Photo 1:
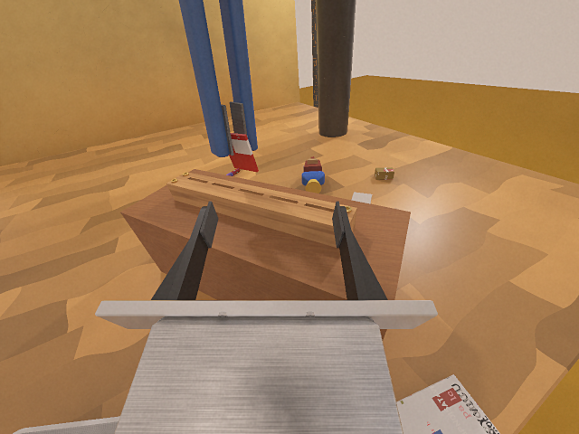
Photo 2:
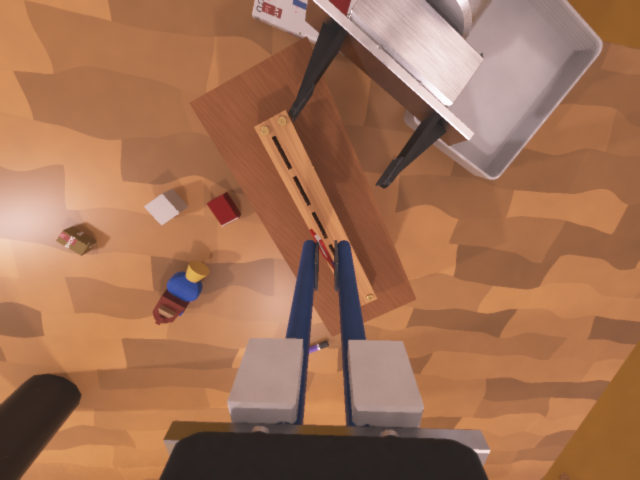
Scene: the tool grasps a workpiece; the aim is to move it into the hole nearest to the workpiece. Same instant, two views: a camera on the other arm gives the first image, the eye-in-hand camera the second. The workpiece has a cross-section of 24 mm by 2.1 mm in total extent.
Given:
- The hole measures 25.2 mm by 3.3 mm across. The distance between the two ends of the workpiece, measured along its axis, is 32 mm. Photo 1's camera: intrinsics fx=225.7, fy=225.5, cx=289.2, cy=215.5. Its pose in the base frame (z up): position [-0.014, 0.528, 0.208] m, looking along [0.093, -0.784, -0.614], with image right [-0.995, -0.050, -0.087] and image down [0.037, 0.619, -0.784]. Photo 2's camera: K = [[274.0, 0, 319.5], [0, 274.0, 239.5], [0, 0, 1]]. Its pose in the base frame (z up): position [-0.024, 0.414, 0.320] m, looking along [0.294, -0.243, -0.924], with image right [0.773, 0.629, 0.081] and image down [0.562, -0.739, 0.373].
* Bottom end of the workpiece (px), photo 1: (246, 169)
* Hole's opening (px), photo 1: (250, 192)
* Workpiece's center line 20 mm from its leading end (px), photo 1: (238, 148)
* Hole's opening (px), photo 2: (320, 225)
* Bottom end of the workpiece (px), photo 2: (317, 242)
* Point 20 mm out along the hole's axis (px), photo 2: (322, 234)
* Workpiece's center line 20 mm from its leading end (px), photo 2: (324, 250)
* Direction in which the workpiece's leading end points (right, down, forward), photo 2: [-0.25, -0.28, 0.93]
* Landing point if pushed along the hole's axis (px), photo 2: (315, 234)
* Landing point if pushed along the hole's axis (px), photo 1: (250, 187)
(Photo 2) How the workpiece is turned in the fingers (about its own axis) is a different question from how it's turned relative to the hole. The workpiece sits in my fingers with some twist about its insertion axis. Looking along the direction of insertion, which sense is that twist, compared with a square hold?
Counterclockwise
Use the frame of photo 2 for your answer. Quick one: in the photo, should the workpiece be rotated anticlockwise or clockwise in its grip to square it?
It should be rotated clockwise in its grip.
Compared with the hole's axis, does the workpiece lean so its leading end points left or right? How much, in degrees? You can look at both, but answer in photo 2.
Left, 11 degrees
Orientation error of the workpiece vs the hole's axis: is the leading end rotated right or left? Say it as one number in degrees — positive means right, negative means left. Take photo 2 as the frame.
-11
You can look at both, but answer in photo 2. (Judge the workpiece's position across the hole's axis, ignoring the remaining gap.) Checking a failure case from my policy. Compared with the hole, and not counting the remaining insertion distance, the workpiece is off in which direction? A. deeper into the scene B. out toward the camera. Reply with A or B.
A
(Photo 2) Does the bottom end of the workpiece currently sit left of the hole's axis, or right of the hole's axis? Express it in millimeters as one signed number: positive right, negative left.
-4.9
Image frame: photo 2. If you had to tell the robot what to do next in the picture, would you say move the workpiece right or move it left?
I'd say move it right.
